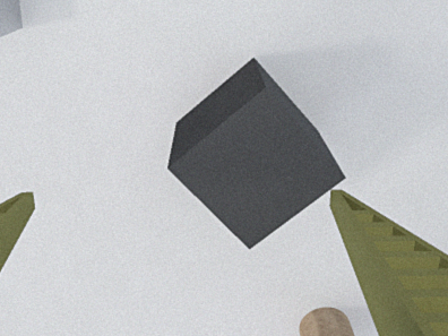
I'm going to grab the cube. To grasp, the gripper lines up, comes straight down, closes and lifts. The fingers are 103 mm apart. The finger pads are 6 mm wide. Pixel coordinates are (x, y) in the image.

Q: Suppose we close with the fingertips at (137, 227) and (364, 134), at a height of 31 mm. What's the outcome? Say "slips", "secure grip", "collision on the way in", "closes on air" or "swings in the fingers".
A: secure grip
